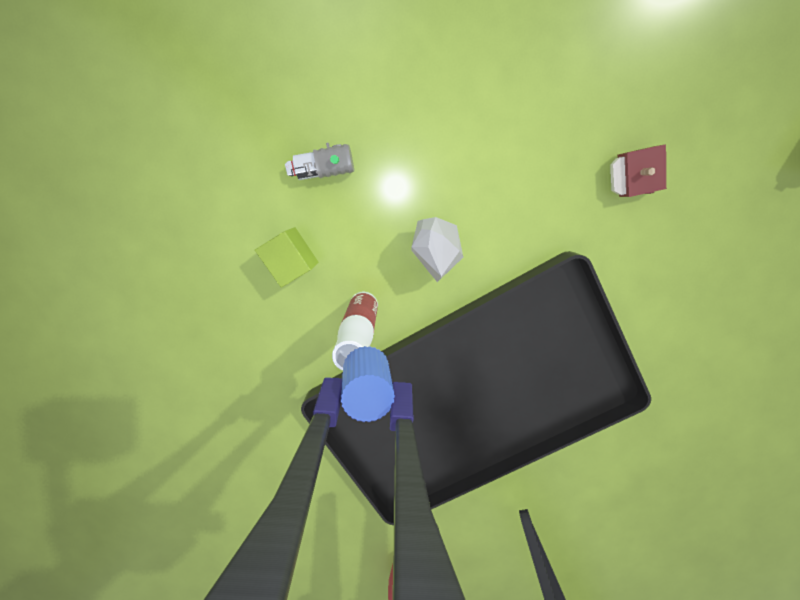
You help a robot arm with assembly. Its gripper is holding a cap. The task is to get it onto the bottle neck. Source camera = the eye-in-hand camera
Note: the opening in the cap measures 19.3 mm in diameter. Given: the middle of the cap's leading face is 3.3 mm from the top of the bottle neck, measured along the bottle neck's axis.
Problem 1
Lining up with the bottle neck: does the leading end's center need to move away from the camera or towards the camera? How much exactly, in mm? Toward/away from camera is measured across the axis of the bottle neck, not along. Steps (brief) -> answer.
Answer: Leading end at (365, 366), bottle neck at (349, 356)
Gap along the axis ≈ 3.3 mm
Pushed straight on, it lands at (366, 363)
Its miss has a component of 3.5 px away from the camera
Scale that way ≈ 1.66 px/mm
Offset = 3.5 / 1.66 = 2.1 mm
=> 2.1 mm towards

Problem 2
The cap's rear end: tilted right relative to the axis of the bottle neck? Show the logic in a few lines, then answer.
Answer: Leading end at (365, 366)
30 mm back along its center line: (368, 398)
If it were straight, that would be at (360, 398)
The difference has a component of 7.3 px right
At about 2.19 px/mm, that's 7.3 / 2.19 = 3.3 mm
Its rear end leans asin(3.3 / 30) = 6° that way, so its leading end points left
=> Yes

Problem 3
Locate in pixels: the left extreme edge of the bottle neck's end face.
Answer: (332, 353)

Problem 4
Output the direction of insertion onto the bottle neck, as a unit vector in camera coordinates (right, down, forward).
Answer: [-0.01, -0.27, 0.96]

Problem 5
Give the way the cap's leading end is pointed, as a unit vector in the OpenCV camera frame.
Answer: [-0.12, -0.27, 0.96]
